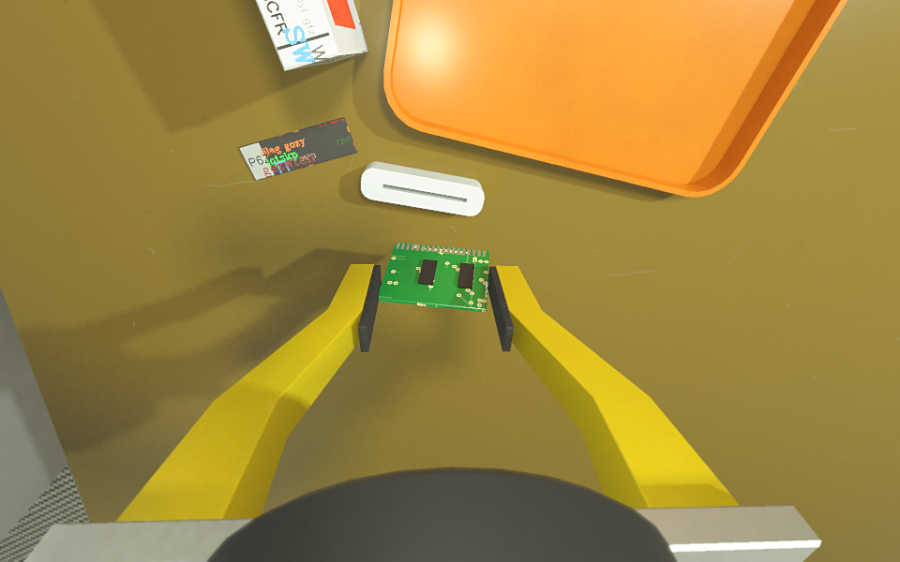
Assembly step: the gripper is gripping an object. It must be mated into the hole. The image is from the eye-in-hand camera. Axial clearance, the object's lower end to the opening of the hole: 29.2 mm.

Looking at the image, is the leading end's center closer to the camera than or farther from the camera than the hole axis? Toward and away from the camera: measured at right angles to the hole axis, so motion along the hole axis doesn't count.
Farther
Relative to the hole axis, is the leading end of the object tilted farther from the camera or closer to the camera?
Closer
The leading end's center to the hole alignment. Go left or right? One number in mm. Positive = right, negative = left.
-6.6
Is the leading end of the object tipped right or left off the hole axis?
Right
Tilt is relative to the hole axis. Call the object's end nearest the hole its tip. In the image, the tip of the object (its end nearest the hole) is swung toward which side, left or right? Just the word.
right
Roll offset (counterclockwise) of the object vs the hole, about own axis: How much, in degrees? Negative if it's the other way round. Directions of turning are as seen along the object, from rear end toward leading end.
9
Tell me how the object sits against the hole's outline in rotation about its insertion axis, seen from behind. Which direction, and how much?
Counterclockwise, 9 degrees
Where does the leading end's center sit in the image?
(442,247)
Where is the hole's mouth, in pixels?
(425,193)
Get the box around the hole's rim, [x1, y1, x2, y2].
[382, 183, 467, 202]
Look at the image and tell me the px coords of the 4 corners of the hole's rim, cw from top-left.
(382,183), (467,198), (466,202), (382,188)
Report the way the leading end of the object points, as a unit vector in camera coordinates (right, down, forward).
[0.11, -0.69, 0.72]
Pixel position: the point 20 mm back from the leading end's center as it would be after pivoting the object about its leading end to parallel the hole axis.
(443,273)
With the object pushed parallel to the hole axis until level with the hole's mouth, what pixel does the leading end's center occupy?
(440,219)
